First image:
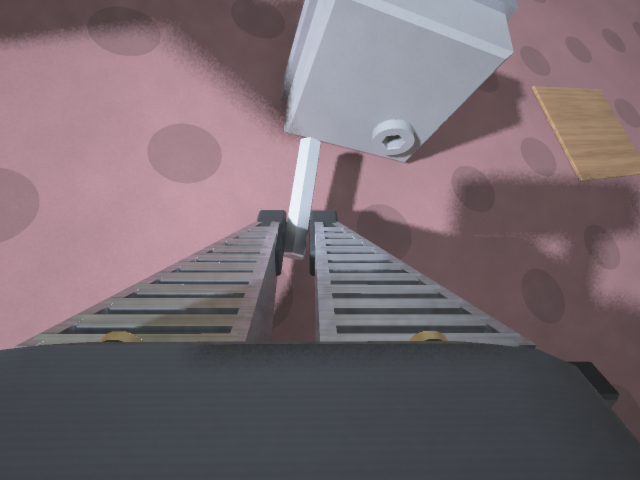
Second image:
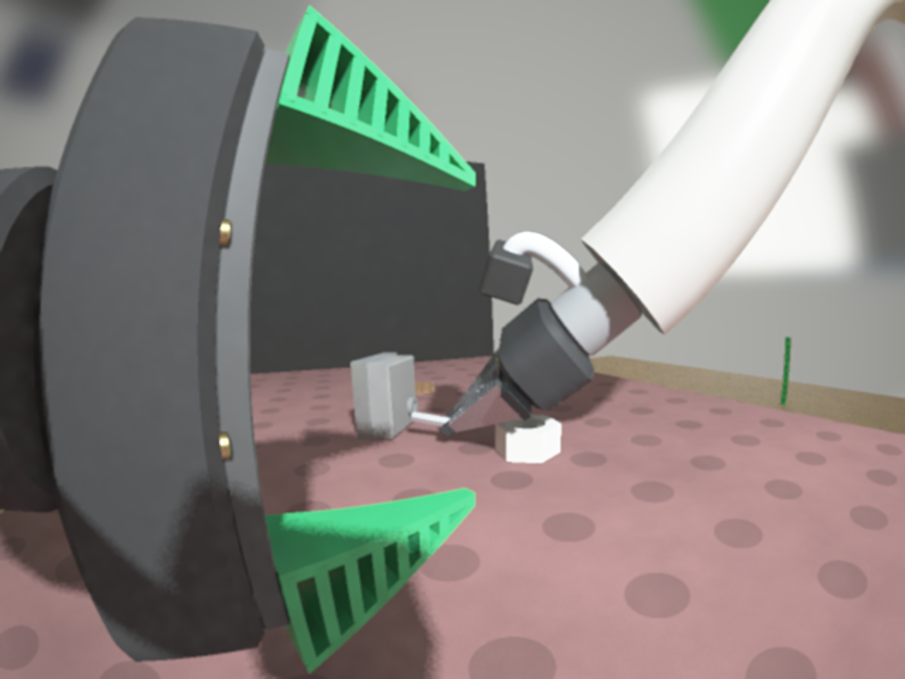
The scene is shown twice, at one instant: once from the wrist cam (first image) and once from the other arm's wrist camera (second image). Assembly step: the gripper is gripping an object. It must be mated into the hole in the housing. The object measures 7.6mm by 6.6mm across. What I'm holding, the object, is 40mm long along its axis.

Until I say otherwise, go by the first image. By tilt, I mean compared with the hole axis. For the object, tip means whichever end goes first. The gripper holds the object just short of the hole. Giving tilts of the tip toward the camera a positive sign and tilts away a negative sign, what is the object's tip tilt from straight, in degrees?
+5.6°
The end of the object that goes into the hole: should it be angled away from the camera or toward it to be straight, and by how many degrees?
Away from the camera, 5.6°
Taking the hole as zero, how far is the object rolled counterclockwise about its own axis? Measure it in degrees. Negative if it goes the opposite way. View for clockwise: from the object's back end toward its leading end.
16.0
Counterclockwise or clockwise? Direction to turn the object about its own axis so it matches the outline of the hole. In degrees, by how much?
16.0 degrees clockwise
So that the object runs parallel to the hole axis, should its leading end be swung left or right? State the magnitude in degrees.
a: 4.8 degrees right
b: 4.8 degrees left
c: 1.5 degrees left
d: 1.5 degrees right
b
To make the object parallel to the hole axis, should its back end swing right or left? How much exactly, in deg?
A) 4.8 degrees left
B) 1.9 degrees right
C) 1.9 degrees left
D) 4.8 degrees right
D
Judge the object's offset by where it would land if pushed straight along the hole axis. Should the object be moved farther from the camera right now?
Yes
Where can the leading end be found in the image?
(310, 142)
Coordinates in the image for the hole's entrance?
(393, 142)
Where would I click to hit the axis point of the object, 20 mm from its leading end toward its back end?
(302, 197)
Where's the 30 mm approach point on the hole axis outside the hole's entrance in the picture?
(395, 214)
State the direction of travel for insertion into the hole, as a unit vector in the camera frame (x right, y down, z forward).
[0.05, -0.93, 0.37]
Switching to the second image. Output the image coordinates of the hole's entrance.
(414, 406)
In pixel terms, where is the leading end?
(412, 416)
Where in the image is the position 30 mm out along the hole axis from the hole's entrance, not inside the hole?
(449, 407)
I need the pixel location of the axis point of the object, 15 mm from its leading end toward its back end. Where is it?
(431, 419)
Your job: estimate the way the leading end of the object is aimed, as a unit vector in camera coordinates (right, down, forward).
[-0.95, -0.10, 0.28]
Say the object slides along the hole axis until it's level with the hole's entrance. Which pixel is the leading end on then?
(400, 415)
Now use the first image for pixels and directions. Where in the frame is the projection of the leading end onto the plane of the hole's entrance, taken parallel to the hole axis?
(312, 118)
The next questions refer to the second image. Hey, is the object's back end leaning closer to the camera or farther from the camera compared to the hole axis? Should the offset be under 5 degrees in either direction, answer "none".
none
